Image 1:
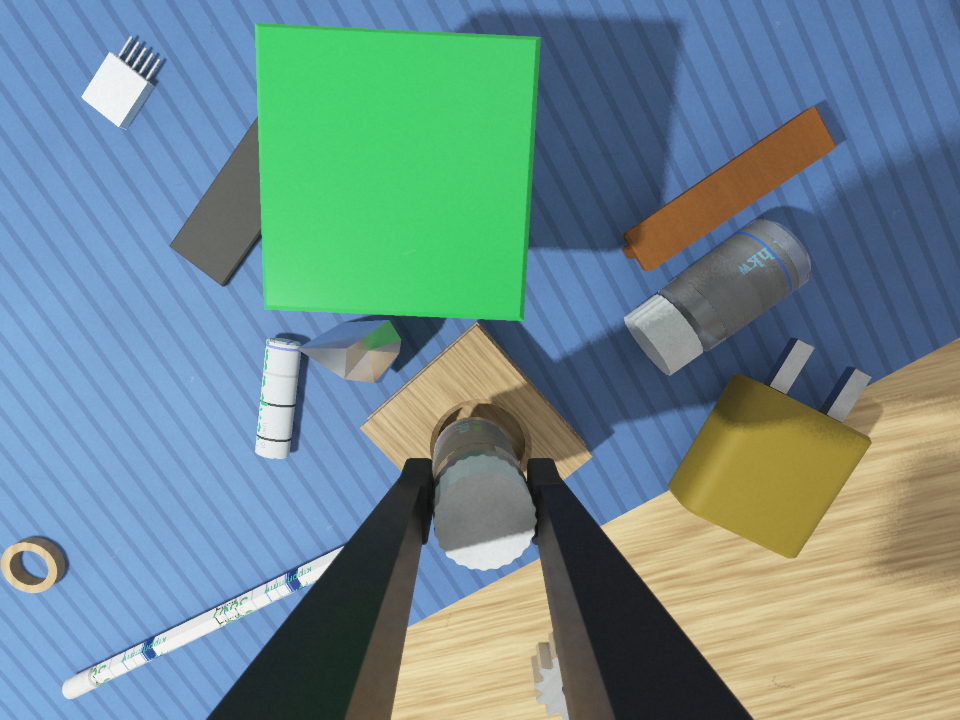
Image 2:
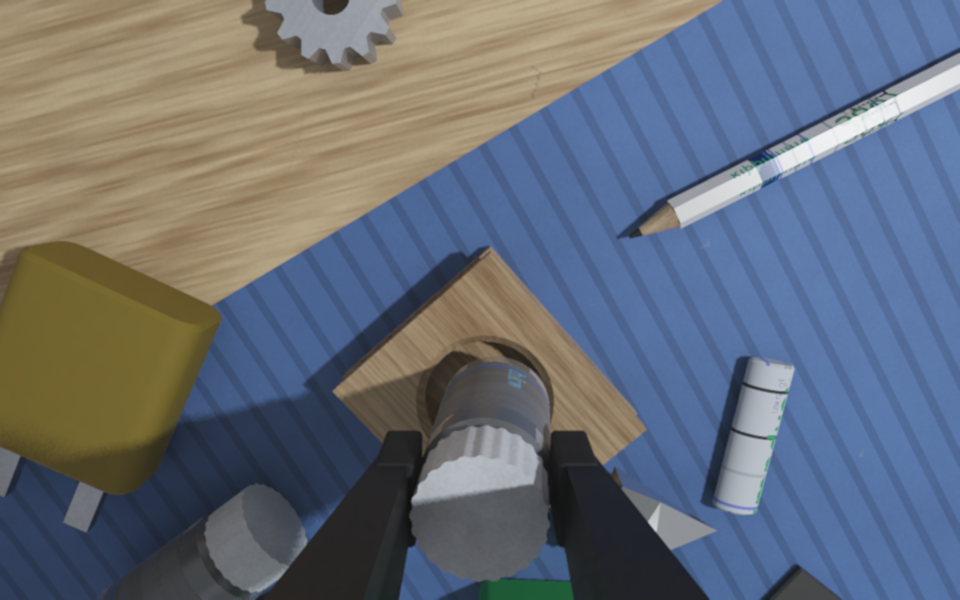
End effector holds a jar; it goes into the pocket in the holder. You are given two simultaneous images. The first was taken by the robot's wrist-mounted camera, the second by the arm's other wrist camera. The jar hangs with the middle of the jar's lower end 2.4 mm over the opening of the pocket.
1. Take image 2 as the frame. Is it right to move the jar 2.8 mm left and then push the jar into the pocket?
Not yet. Swing the jar's back end 4 degrees right and 3 degrees to the near side, pivoting on its leading end. Then make that move, and guide it straight in.
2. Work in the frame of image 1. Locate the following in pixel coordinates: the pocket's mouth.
(480, 448)
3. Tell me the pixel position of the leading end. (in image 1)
(472, 452)
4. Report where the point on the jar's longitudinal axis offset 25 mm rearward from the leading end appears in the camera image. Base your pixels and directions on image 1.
(477, 480)
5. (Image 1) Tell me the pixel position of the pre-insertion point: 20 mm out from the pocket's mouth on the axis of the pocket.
(481, 472)
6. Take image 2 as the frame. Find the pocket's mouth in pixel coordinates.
(485, 402)
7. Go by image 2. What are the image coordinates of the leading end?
(496, 403)
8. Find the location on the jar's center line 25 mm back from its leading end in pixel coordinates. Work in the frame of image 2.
(489, 450)
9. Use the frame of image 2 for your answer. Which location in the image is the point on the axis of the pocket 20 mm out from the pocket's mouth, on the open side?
(484, 433)
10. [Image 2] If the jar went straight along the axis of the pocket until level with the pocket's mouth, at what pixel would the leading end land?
(496, 400)
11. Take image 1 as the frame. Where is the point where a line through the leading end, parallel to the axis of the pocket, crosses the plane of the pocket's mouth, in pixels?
(472, 450)
